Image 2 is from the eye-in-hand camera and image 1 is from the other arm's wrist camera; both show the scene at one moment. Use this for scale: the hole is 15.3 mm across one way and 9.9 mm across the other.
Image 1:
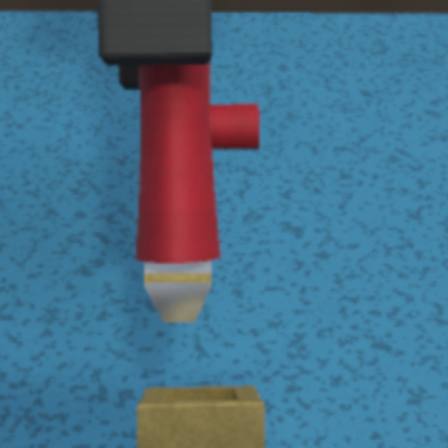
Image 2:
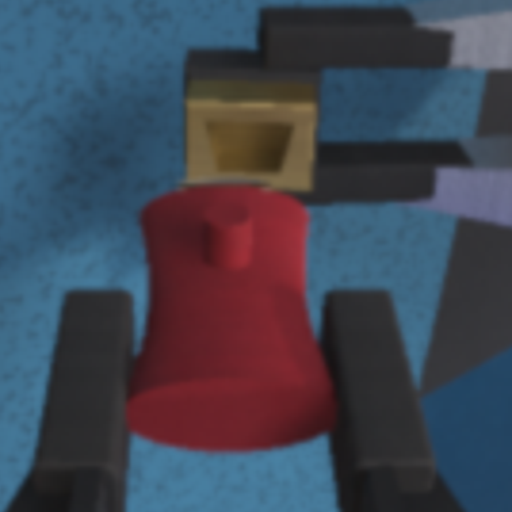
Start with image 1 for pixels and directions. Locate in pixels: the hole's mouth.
(200, 394)
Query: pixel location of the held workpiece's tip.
(179, 320)
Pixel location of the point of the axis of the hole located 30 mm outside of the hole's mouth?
(197, 178)
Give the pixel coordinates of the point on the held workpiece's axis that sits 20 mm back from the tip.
(176, 179)
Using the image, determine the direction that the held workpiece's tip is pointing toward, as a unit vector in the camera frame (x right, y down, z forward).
[0.02, 1.00, -0.01]
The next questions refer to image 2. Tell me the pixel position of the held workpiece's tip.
(222, 190)
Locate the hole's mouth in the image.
(249, 147)
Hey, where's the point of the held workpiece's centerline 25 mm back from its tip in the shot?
(226, 276)
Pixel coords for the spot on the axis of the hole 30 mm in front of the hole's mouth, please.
(242, 240)
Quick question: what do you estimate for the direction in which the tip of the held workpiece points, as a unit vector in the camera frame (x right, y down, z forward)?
[0.00, -0.55, 0.84]
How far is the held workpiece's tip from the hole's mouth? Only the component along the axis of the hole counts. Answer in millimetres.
10.1 mm
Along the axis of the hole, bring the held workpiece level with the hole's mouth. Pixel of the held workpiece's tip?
(225, 161)
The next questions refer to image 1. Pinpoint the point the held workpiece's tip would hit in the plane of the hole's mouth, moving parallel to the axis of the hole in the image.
(180, 391)
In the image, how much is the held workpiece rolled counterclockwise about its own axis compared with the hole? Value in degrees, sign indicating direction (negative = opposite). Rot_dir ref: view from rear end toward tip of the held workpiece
0
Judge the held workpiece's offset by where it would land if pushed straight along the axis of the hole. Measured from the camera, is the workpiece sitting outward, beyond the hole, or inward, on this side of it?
Outward
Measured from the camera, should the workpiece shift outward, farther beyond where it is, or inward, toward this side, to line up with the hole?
Inward
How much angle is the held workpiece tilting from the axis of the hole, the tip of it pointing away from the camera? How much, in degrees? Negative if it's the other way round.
4
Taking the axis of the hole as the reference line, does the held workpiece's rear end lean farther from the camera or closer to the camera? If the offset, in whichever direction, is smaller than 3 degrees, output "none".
closer
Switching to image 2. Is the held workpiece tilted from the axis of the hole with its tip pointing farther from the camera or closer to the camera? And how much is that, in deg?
0 degrees
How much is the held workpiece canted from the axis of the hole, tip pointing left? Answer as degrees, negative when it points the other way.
4
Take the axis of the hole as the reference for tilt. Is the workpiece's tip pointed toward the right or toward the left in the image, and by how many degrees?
Toward the left, 4°
